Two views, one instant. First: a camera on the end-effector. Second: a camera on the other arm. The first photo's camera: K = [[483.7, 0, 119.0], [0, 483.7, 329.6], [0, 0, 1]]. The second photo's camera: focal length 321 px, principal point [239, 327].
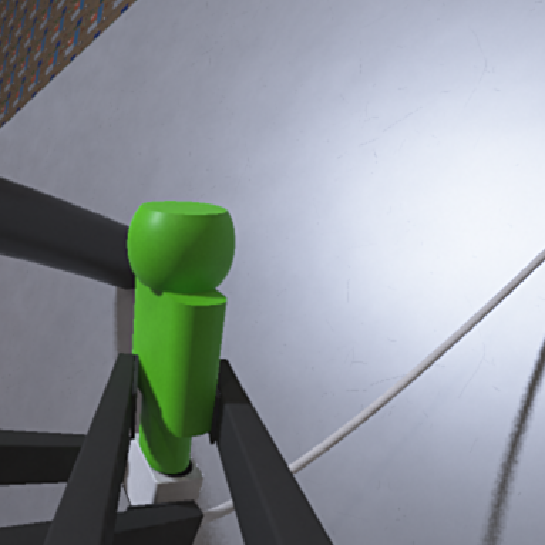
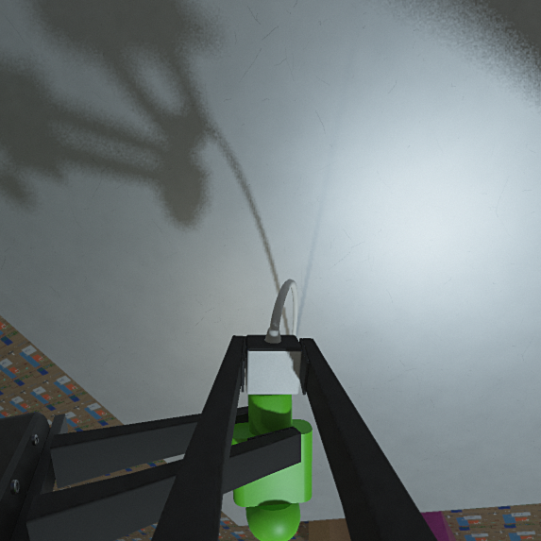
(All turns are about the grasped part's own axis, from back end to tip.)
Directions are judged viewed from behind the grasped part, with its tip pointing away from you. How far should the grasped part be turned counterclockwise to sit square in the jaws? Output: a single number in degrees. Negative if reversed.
-18
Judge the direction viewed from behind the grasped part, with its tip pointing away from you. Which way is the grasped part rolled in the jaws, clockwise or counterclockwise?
Counterclockwise
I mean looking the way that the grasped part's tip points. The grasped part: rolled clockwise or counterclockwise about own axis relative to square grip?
Counterclockwise
